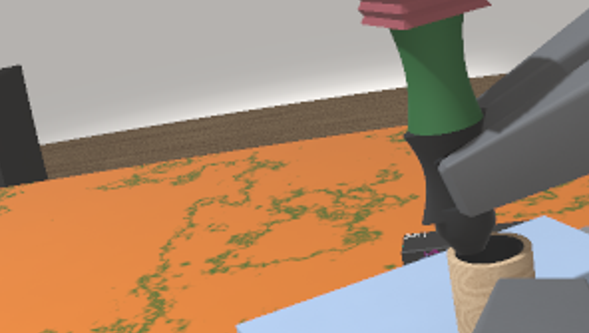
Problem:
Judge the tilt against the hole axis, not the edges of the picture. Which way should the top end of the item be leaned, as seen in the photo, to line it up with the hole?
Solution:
Right
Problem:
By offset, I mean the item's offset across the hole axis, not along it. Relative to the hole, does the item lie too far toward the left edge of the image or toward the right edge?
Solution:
It lies too far toward the left edge.
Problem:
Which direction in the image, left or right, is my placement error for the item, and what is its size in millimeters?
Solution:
Left, 5 mm
